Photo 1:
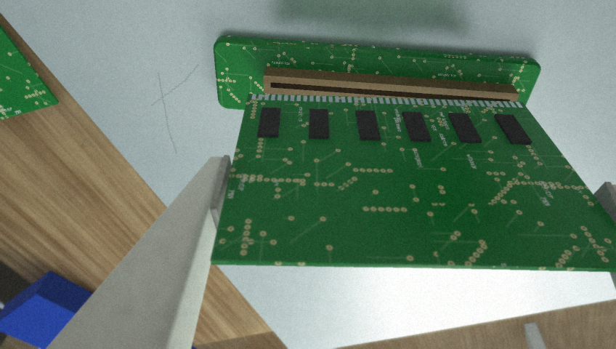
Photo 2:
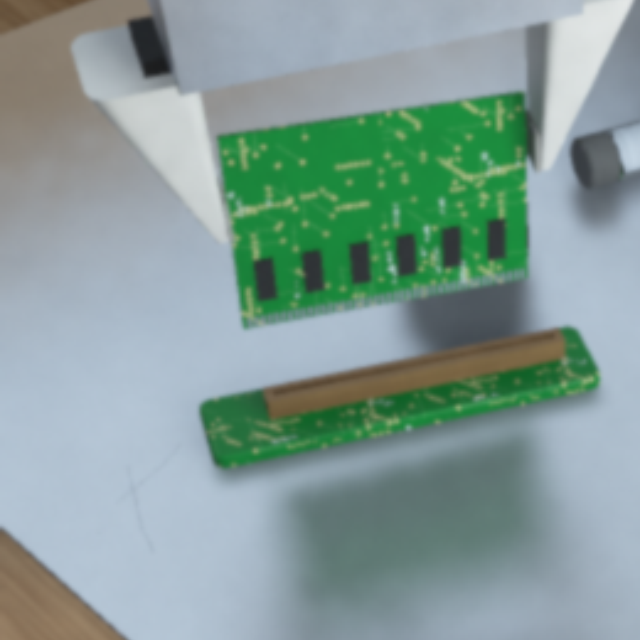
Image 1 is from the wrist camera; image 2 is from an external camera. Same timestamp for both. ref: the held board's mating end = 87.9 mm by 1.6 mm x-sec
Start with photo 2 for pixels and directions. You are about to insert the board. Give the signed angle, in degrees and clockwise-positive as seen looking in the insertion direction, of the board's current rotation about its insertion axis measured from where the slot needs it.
-2°
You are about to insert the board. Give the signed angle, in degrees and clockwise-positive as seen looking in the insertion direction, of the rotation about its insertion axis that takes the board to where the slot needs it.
+2°
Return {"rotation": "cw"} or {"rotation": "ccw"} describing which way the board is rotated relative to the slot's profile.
{"rotation": "ccw"}
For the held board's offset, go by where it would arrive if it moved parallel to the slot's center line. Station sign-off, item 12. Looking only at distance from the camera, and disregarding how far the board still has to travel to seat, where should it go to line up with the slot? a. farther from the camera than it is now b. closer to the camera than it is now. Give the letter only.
b
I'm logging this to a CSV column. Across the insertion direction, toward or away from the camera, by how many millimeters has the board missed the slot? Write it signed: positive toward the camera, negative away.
-7.1
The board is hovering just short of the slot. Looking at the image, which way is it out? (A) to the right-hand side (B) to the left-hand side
B
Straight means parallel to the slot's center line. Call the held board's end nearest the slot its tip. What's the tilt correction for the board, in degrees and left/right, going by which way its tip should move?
2° right
